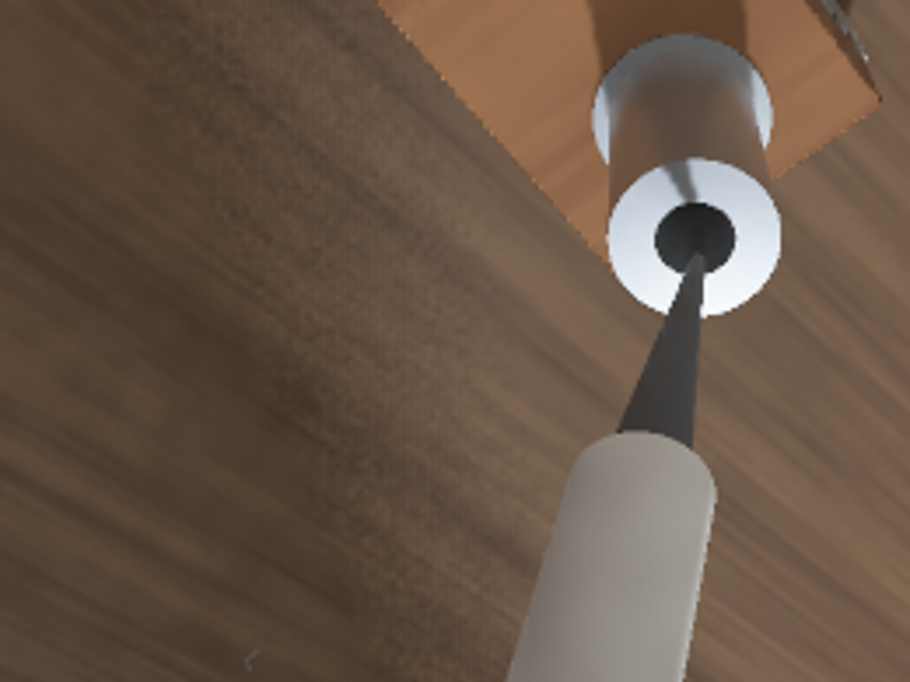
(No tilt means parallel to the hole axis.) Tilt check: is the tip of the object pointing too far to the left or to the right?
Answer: right
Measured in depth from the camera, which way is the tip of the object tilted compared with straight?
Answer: Toward the camera
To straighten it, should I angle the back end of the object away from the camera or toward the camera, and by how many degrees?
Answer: Toward the camera, 6 degrees
